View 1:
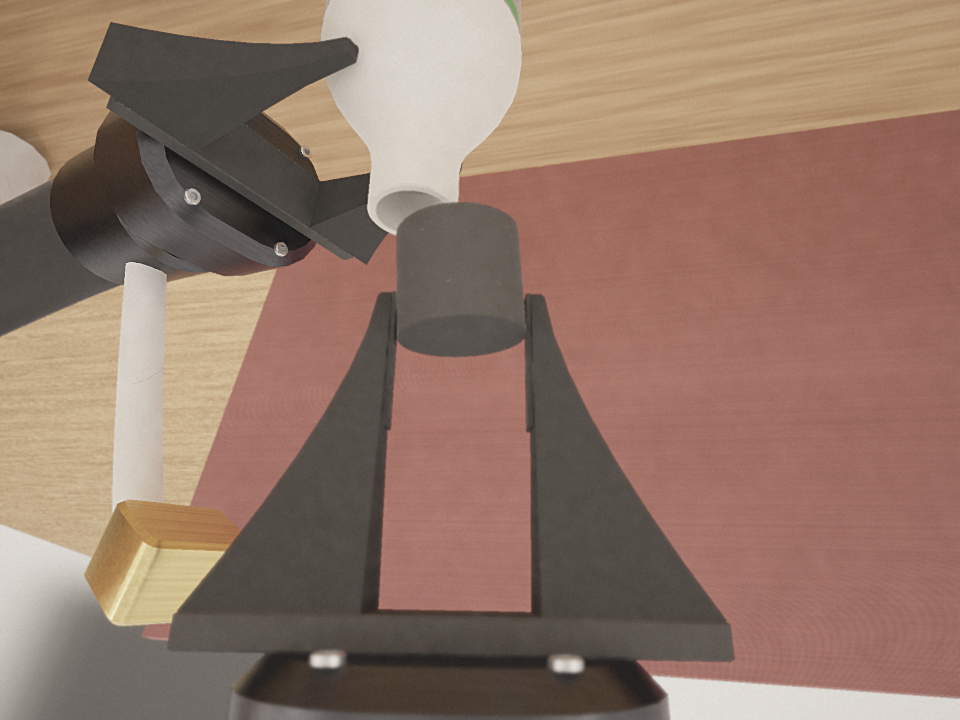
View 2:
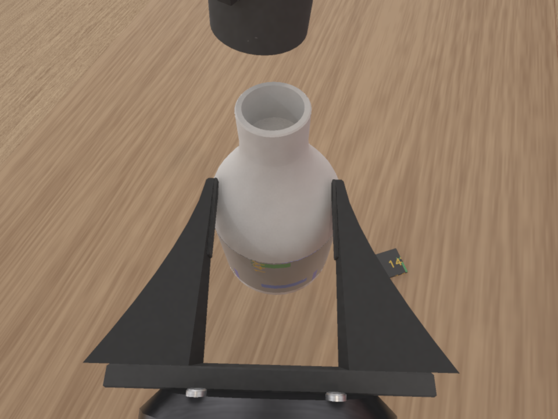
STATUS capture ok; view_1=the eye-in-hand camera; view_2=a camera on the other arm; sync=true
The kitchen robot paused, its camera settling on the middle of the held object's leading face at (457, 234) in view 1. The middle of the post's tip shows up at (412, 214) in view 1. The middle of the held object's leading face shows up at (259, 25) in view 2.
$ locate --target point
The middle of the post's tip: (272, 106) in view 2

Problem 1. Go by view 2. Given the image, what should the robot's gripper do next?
Tilt the held object's rear end 6.0° left, pivoting on its leading end. Move the held object 3 mm right and 17 mm to the near side. Then guide it straight on.

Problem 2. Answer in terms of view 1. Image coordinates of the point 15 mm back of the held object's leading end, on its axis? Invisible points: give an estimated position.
(460, 297)

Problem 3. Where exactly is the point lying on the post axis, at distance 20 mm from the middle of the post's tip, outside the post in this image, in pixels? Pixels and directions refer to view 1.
(408, 284)

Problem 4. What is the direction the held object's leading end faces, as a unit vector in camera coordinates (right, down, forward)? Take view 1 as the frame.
[-0.05, -0.96, 0.27]

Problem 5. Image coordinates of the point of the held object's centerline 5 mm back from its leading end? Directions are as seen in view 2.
(260, 6)

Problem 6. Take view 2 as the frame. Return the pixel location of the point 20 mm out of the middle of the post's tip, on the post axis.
(271, 42)

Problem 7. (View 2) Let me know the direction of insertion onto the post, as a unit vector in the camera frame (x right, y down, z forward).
[0.02, 0.49, 0.87]

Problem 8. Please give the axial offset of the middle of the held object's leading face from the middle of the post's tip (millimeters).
14

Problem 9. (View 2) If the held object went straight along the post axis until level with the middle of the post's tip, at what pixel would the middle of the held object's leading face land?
(261, 69)

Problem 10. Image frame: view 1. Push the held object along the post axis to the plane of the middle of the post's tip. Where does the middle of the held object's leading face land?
(459, 182)

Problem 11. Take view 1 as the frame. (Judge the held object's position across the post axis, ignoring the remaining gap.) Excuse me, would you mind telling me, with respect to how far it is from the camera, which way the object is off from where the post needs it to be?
Too near the camera
